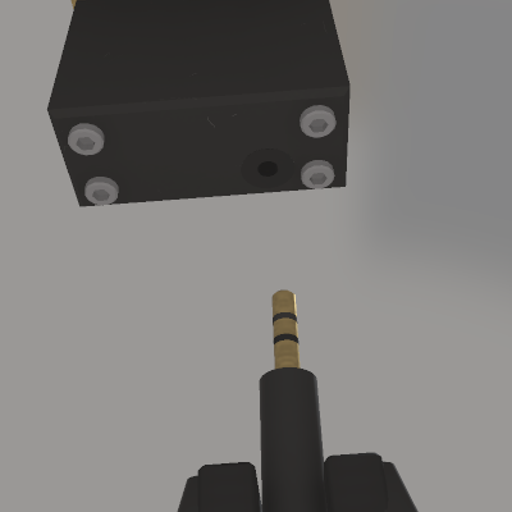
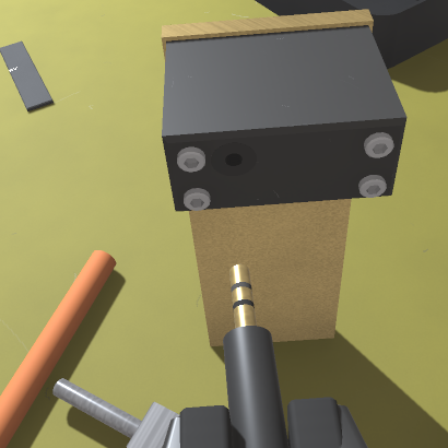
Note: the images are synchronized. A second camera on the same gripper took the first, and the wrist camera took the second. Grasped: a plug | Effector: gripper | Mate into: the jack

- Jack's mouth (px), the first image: [267, 168]
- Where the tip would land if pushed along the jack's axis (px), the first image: [271, 168]
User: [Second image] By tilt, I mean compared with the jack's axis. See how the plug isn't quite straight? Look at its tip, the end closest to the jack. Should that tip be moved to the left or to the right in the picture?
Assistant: Right
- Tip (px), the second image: [238, 268]
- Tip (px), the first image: [283, 294]
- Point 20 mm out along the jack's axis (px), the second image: [239, 234]
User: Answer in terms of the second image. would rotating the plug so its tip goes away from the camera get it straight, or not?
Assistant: no
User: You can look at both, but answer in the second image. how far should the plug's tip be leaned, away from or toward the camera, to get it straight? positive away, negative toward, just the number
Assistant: -2°
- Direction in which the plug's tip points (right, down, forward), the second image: [-0.07, -0.66, 0.75]
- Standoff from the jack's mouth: 27.4 mm
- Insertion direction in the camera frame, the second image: [-0.04, -0.68, 0.73]
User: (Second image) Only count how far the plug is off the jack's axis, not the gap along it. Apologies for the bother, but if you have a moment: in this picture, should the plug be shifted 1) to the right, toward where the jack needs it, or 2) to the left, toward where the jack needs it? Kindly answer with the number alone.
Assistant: 1
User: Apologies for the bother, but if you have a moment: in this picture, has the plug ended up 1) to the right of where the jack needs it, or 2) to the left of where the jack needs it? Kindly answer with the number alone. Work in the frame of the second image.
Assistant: 2
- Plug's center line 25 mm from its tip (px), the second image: [255, 407]
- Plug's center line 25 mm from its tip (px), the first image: [292, 464]
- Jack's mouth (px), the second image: [233, 159]
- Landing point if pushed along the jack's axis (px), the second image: [230, 160]
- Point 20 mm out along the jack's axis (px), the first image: [275, 256]
